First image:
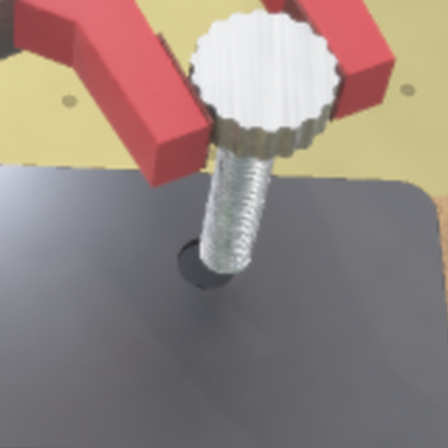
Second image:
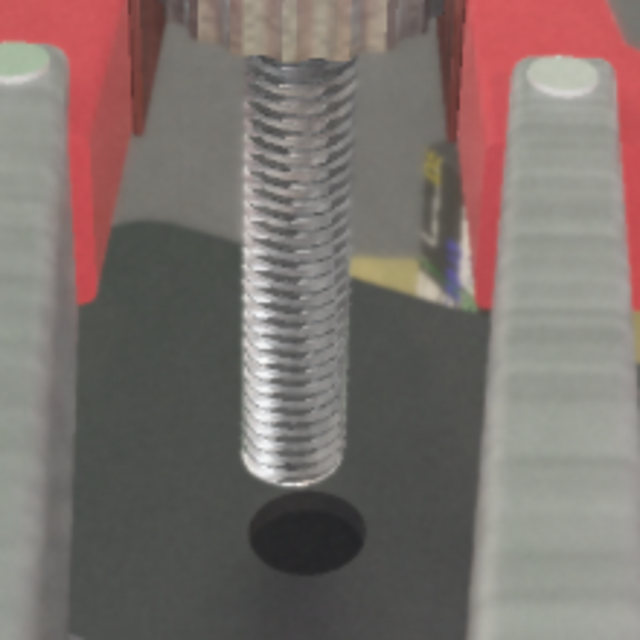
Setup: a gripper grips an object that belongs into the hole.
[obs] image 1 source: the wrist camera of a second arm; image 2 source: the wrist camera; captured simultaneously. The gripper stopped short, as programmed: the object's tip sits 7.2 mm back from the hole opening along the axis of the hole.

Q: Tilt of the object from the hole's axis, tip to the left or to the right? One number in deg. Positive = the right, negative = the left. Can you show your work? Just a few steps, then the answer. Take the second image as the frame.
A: Tip at (292, 455)
30 mm back along its center line: (298, 194)
If it were straight, that would be at (297, 194)
The difference has a component of 0.7 px to the right
At about 11.38 px/mm, that's 0.7 / 11.38 = 0.1 mm
Its upper end leans asin(0.1 / 30) = 0° that way
Answer: 0
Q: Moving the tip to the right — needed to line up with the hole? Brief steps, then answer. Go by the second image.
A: Tip at (292, 455), hole at (307, 531)
Gap along the axis ≈ 7.2 mm
Pushed straight in, it lands at (291, 511)
Its miss has a component of 16.1 px to the left
Scale that way ≈ 10.28 px/mm
Offset = 16.1 / 10.28 = 1.6 mm
Answer: Yes
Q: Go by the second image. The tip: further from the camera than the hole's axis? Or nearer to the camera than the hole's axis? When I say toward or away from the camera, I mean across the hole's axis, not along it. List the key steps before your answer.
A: The second image: tip at (292, 455), hole at (307, 531)
The first image: tip at (224, 253), hole at (206, 263)
Let g be the gap along the axis, d the offset away from the second image's camera, and s the offset to the right in the second image
s ≈ -1.6 mm
In the second image it looks 7.1 mm out along the axis: 0.72 g + 0.69 d = 7.1
In the first image it looks 2.5 mm out along the axis: 0.51 g - 0.68 d - 0.52 s = 2.5
Solving: g = 7.1 mm, d = 2.9 mm
Answer: Further
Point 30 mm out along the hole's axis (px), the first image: (224, 178)
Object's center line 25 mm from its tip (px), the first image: (240, 181)
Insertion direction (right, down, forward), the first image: [-0.07, 0.53, 0.84]
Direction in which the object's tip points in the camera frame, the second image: [-0.06, 0.88, 0.47]
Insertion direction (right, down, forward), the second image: [-0.06, 0.88, 0.47]
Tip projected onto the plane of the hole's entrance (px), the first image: (220, 271)
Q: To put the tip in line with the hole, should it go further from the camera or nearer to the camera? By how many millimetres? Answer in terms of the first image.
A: 1.3 mm further
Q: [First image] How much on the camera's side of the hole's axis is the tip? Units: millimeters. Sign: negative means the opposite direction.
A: 1.3
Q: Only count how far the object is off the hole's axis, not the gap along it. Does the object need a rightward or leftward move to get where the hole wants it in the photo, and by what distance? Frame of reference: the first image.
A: Leftward, 3.0 mm
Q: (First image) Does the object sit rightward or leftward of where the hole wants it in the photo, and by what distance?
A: Rightward, 3.0 mm
